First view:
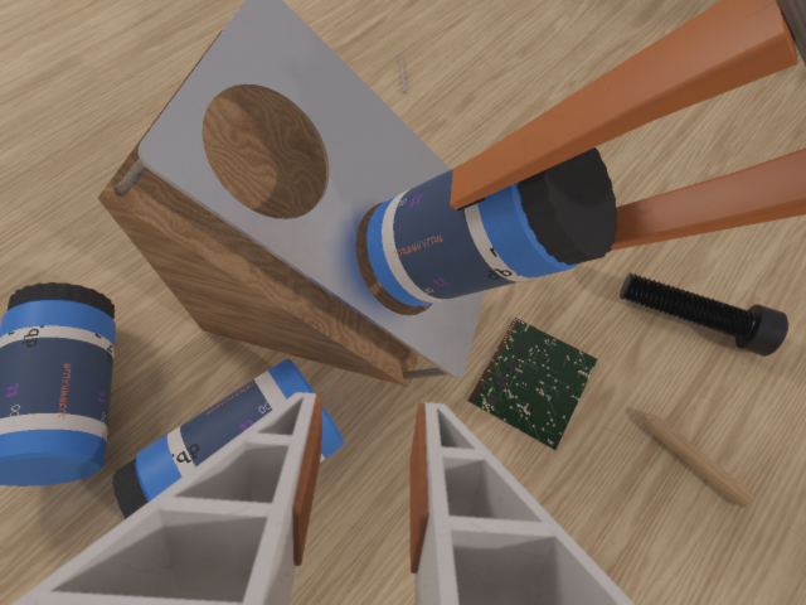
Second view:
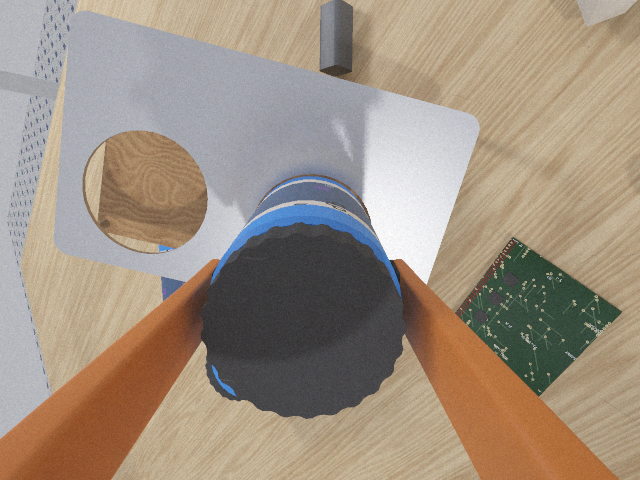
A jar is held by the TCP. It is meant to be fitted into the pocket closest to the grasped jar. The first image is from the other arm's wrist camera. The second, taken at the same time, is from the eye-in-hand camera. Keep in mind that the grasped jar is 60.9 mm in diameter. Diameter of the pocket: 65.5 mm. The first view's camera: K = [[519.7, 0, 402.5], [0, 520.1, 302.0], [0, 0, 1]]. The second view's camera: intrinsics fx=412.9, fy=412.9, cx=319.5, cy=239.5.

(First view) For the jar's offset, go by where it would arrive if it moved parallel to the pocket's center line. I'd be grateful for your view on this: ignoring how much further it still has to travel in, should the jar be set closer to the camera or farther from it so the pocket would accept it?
closer
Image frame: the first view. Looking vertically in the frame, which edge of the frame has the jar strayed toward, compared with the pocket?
The top edge
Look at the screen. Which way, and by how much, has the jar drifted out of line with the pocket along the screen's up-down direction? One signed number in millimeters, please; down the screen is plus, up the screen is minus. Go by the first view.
-1.7 mm
